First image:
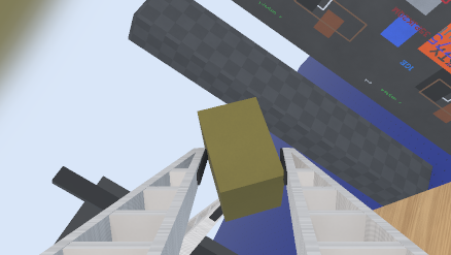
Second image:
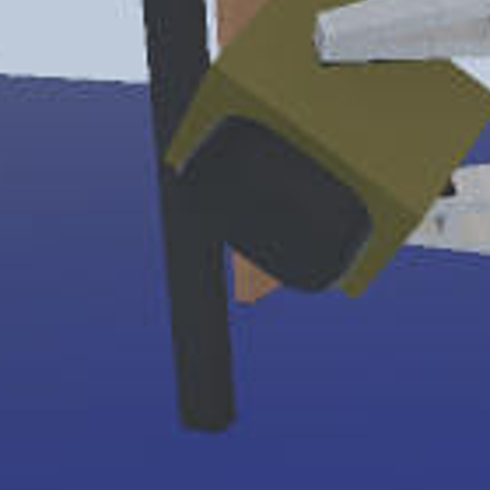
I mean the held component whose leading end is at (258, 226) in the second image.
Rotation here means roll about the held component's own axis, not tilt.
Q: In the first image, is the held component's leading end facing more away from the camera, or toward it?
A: away
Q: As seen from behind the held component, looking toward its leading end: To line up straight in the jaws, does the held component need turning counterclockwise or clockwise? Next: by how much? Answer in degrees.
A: 16.9° clockwise
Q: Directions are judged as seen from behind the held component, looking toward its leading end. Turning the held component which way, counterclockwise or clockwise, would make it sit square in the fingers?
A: clockwise
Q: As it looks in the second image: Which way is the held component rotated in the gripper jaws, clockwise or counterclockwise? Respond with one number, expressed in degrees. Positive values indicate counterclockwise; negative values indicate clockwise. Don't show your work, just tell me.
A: -16.9
